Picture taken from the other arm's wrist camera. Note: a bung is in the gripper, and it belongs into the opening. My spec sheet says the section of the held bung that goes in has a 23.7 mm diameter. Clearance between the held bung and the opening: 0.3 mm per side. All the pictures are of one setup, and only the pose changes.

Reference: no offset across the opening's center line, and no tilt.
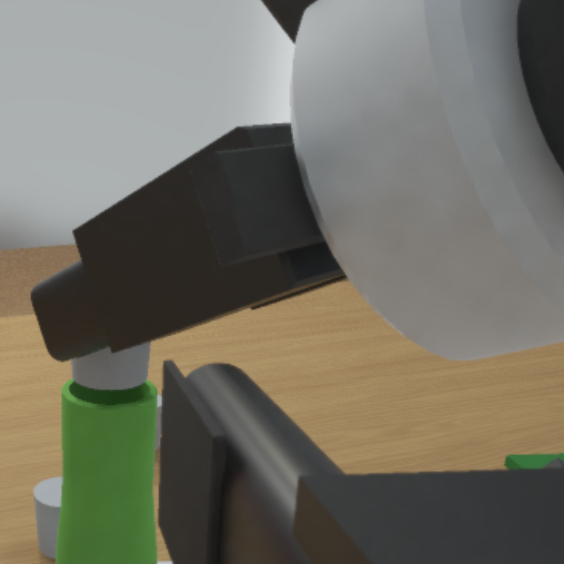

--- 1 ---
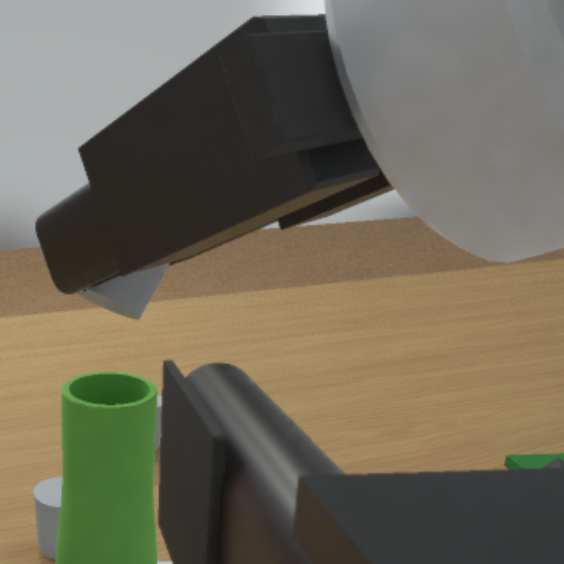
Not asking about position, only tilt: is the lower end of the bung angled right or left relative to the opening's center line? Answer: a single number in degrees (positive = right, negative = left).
-25
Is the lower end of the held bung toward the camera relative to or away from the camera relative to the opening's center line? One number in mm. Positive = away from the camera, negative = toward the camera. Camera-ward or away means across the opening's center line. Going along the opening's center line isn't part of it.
-2
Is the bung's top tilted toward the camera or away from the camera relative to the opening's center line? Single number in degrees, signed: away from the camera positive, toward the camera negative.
+25

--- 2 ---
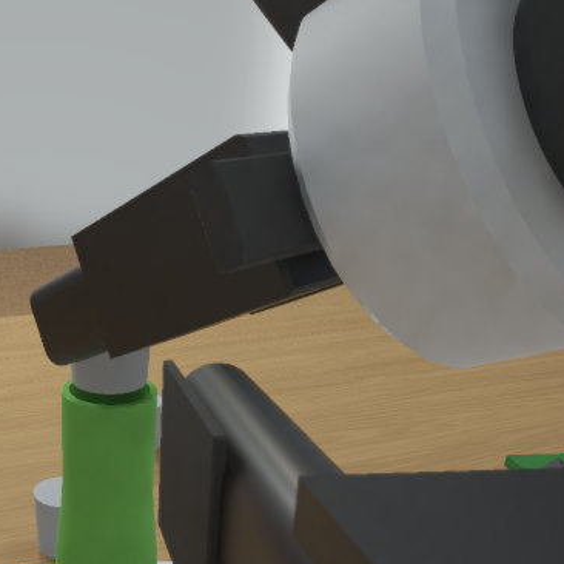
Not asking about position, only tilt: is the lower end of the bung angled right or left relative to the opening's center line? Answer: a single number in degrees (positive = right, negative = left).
+1
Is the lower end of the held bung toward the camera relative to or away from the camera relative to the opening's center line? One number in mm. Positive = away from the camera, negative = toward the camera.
0
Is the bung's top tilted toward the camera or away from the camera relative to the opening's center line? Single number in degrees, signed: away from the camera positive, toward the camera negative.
0

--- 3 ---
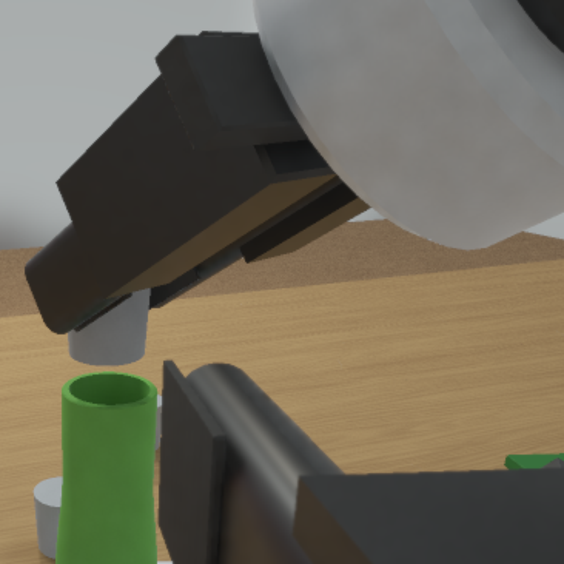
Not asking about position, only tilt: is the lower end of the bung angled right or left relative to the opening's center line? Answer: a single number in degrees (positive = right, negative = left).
+1
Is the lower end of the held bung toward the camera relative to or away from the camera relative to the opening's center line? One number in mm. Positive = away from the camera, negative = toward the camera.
+2
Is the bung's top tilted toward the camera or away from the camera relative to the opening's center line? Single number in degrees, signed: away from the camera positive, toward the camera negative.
-1
